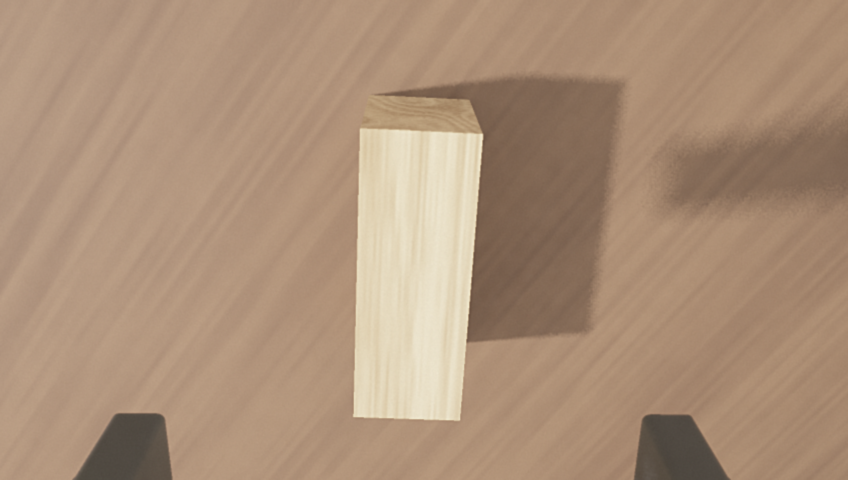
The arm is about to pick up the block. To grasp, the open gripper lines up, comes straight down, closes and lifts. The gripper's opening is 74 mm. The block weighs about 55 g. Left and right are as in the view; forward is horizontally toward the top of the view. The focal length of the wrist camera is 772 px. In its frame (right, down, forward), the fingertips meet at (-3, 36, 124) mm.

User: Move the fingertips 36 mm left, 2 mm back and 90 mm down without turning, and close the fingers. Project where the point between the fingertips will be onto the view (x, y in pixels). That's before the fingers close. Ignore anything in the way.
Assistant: (271, 261)

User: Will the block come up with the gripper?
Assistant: No.
